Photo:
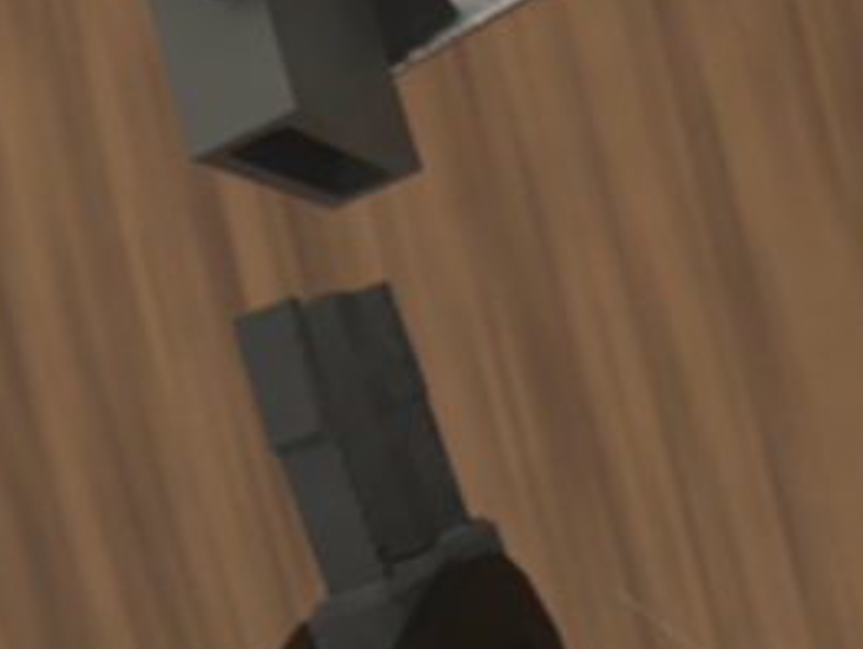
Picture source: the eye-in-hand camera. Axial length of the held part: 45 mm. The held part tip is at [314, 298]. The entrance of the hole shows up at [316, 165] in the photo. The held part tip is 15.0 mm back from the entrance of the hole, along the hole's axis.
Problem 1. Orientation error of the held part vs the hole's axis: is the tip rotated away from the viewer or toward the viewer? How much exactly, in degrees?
9.8° toward

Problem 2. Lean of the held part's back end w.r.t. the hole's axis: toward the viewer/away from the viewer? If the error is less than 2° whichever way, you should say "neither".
away

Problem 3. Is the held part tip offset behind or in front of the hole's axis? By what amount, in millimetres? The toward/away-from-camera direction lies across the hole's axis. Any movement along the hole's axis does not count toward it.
11.1 mm in front

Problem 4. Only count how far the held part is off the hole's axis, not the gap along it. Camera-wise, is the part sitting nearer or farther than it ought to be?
nearer

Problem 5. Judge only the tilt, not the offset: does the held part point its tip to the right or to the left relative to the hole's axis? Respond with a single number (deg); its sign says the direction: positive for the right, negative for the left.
-1.0

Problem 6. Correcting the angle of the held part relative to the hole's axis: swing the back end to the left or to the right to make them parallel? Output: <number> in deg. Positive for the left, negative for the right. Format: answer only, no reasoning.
1.0

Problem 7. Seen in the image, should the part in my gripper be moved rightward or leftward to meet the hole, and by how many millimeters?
Rightward, 3.7 mm

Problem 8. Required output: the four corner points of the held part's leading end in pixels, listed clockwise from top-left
[228, 321], [287, 297], [389, 280], [337, 299]

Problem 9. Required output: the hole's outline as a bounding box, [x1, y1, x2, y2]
[222, 124, 397, 199]

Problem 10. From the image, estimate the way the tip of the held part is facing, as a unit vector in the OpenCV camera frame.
[-0.31, -0.94, -0.14]

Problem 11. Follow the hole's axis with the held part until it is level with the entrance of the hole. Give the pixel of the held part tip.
[266, 139]

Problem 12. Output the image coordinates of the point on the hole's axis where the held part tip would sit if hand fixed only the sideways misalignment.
[362, 312]
